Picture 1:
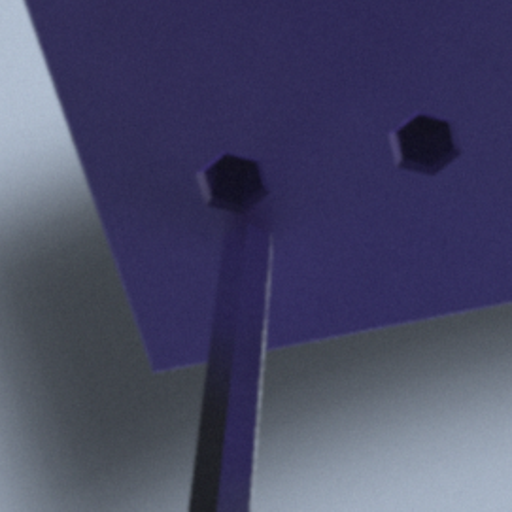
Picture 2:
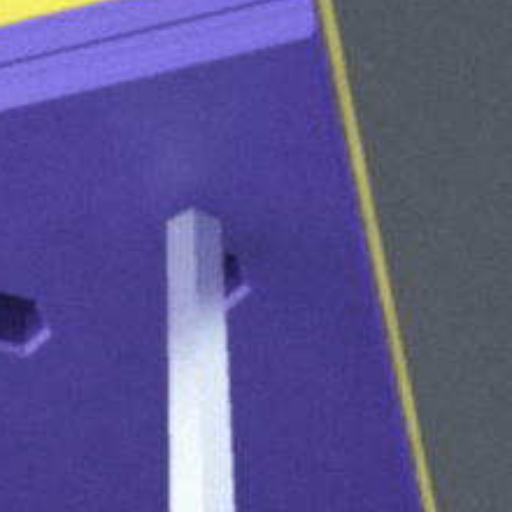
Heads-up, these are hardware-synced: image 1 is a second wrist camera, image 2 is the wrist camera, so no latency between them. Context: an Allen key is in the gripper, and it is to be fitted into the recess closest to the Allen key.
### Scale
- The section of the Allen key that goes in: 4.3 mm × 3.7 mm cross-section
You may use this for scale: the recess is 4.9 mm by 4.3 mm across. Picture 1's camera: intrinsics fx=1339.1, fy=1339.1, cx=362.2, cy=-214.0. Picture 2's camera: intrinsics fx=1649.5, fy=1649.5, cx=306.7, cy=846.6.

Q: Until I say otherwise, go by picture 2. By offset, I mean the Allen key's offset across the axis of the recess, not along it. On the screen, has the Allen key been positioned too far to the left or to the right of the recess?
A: It has been positioned too far to the left.

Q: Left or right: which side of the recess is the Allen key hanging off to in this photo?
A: left

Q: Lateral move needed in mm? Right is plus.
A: 1 mm

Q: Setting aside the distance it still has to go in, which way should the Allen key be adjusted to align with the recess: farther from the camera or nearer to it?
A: Farther

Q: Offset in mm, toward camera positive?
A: 5 mm

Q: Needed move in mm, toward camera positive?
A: -5 mm

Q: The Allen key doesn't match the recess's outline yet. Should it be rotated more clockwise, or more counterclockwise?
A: It should be rotated more counterclockwise.

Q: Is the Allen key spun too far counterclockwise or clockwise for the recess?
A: Clockwise

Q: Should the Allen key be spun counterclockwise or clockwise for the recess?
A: Counterclockwise
